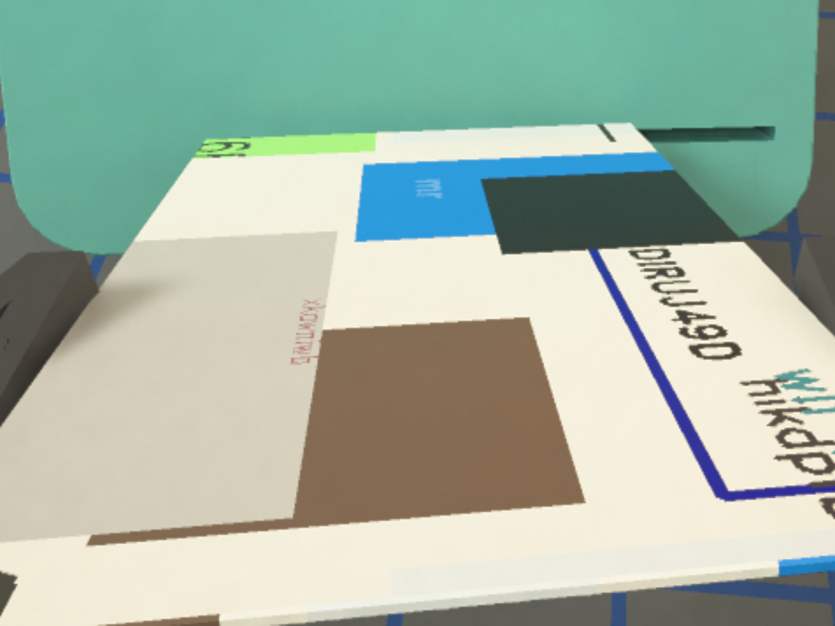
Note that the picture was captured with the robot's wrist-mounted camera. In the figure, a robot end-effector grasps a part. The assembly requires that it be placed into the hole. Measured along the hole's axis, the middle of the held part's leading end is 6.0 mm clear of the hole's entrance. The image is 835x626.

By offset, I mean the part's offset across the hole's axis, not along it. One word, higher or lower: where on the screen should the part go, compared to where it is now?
lower
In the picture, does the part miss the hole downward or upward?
It misses upward in the picture.
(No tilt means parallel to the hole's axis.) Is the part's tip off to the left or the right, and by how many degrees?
The left, 5°
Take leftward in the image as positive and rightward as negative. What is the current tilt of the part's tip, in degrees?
5°
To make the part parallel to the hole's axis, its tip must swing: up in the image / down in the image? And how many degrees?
Down, 3°
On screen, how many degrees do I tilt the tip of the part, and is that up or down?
3°, down
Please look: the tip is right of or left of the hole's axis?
Left
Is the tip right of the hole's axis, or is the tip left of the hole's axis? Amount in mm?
Left, 20 mm
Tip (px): [423, 134]
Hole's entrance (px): [574, 137]
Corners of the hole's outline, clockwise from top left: [372, 134], [772, 126], [771, 140], [372, 149]
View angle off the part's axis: 14°
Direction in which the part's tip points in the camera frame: [-0.13, -0.23, 0.96]
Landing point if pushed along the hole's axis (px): [426, 125]
